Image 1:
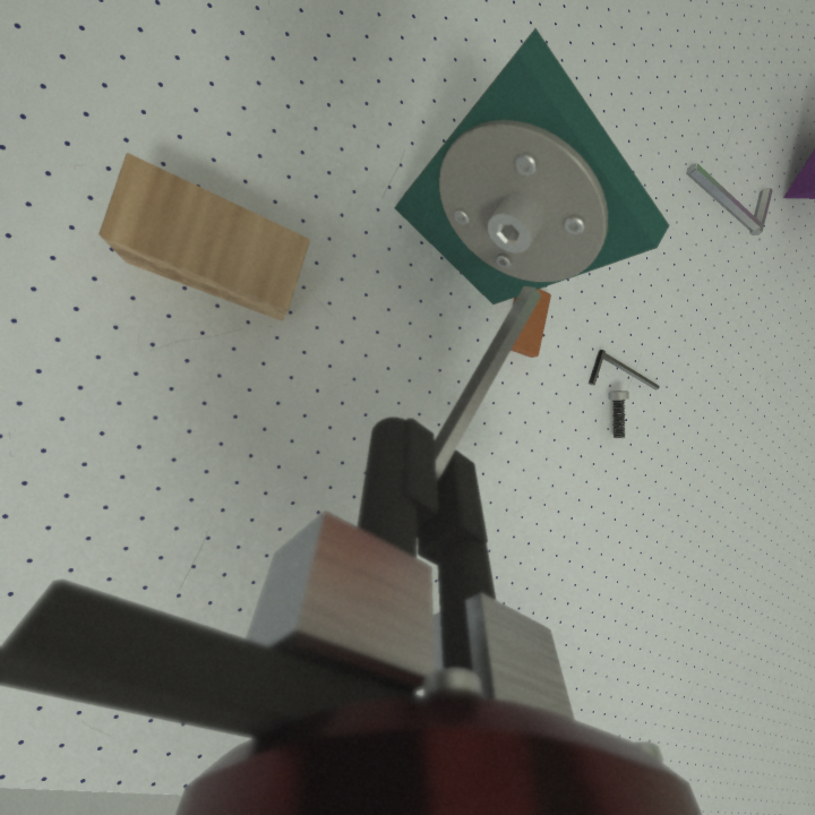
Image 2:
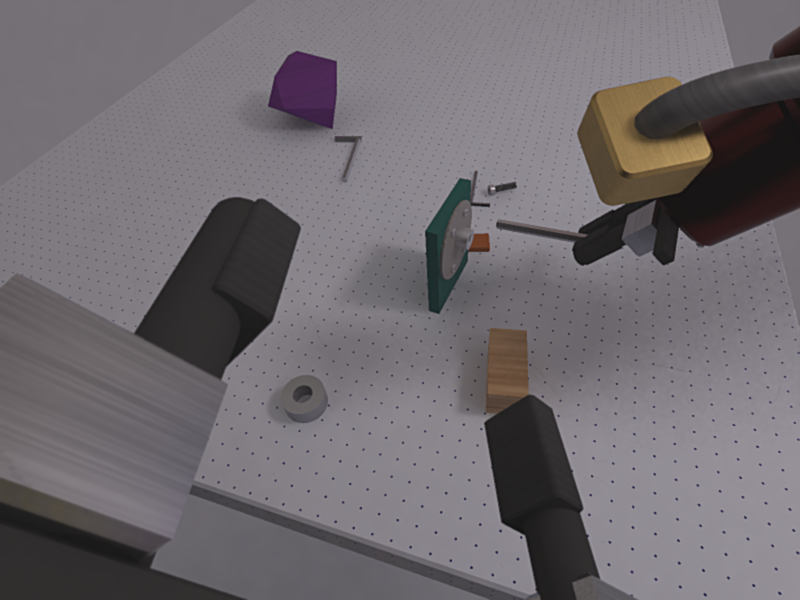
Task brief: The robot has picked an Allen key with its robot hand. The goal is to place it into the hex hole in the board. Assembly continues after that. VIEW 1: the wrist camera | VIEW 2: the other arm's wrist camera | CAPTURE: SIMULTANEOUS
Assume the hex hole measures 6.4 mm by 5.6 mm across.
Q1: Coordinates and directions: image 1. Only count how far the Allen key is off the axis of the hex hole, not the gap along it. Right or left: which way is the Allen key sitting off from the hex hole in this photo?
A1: right
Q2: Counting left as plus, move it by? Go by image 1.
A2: 14.2 mm
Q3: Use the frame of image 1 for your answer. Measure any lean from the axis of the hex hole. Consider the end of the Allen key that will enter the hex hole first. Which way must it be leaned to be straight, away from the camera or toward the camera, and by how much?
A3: Toward the camera, 5°
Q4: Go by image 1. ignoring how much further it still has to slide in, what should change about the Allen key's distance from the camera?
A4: make it farther
